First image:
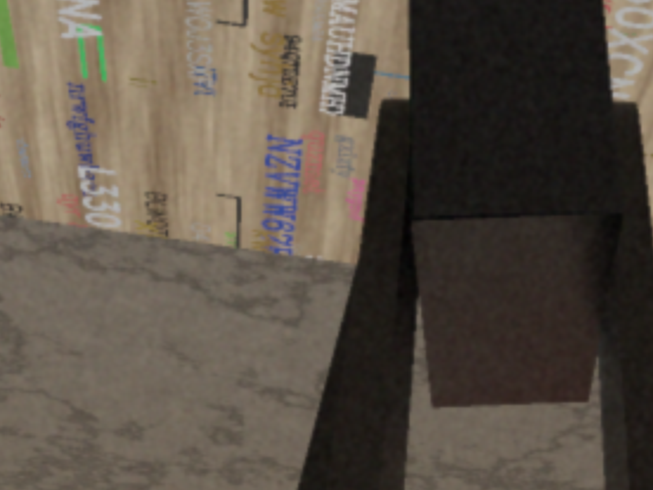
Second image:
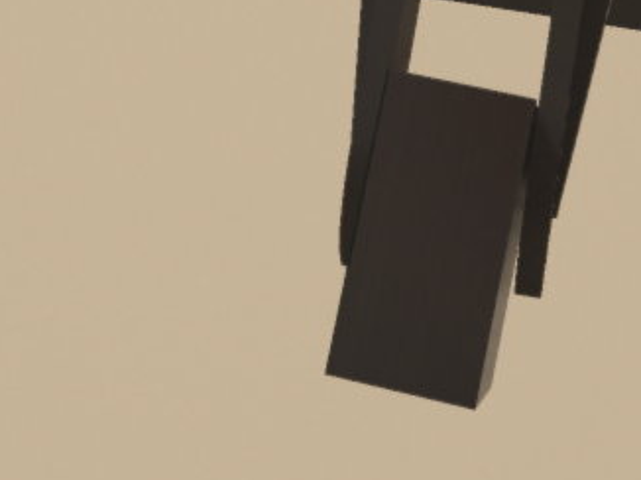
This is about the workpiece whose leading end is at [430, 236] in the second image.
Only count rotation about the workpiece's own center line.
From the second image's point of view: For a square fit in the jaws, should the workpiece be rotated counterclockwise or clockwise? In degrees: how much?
Counterclockwise, 3 deg
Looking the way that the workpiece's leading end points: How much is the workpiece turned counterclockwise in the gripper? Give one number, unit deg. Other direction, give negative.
3
